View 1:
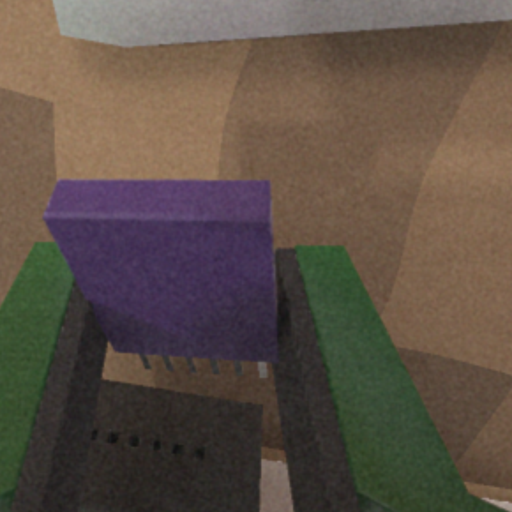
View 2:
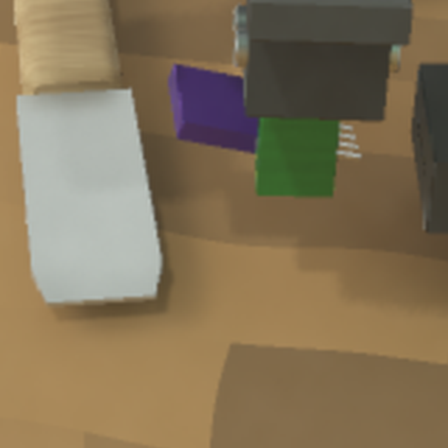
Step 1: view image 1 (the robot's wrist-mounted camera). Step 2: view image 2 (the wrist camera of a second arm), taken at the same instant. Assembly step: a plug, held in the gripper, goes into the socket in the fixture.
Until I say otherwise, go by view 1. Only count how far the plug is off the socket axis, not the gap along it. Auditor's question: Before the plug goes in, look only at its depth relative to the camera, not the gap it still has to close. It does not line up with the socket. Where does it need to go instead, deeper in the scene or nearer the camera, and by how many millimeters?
Nearer the camera, 1.4 mm
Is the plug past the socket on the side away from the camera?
Yes
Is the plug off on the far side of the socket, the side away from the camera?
Yes
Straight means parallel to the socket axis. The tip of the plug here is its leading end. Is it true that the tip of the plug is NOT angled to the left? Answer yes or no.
yes
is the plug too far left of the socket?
no
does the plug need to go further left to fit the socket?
yes
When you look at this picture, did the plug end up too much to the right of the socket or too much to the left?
right
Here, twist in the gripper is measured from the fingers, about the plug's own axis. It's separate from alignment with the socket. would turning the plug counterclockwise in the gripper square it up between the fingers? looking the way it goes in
yes
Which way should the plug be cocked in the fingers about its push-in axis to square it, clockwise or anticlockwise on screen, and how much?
anticlockwise, 6.2°
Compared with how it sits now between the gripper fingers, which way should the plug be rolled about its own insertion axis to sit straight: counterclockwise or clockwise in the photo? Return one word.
counterclockwise
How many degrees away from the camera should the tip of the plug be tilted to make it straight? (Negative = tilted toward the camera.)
-14.9°
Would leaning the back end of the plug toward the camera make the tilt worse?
Yes
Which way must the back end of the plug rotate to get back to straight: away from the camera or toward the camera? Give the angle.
Away from the camera, 14.9°
